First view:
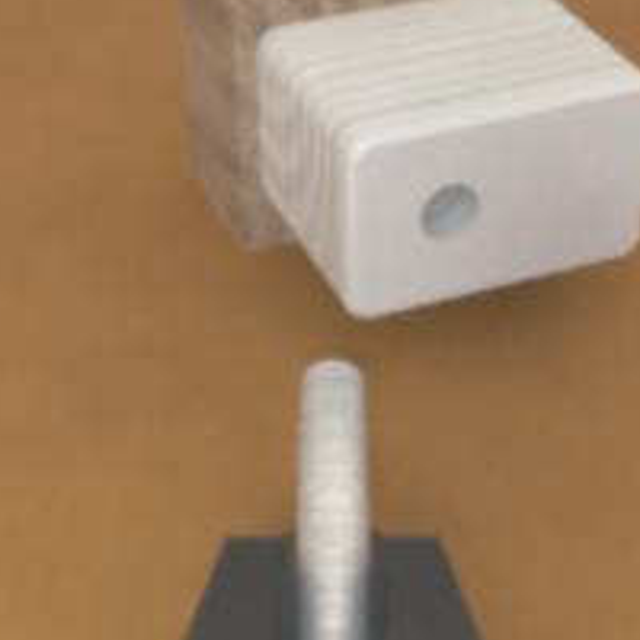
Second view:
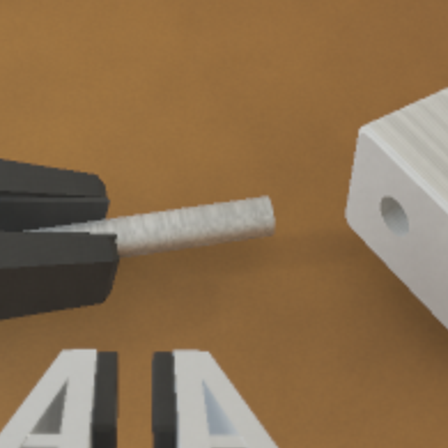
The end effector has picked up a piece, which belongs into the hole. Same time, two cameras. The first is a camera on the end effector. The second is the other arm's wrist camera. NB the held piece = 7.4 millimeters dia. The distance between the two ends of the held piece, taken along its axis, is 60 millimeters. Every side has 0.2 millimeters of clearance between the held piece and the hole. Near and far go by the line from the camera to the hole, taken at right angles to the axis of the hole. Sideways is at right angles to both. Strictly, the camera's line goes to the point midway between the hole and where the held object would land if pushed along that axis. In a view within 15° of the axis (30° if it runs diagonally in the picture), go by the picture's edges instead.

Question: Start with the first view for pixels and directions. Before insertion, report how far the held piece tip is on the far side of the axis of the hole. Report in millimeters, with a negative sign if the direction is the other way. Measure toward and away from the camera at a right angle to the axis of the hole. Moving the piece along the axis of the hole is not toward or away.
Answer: 0
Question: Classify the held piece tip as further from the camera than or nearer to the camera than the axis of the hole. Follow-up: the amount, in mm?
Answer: 0 mm
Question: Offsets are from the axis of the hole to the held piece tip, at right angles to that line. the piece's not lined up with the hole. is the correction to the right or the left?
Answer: to the right
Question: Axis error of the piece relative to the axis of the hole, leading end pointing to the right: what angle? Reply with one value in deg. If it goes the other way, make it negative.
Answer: 20
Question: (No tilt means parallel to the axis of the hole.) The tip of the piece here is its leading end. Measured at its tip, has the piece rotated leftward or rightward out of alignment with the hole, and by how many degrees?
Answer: Rightward, 20°
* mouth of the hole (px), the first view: x=450, y=213
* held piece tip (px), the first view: x=332, y=385
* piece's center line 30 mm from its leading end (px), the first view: x=332, y=578
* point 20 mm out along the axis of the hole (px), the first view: x=527, y=302
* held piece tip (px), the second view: x=270, y=215
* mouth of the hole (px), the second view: x=394, y=216
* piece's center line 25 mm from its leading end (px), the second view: x=136, y=235
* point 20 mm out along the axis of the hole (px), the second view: x=300, y=262
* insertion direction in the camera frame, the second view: [0.85, -0.38, 0.36]
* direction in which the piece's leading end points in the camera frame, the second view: [0.99, -0.14, 0.09]
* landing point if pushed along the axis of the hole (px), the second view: x=319, y=192
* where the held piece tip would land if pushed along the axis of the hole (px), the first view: x=297, y=331
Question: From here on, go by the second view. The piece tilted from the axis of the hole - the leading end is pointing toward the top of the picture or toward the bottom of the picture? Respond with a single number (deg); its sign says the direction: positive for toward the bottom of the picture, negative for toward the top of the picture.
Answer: 17
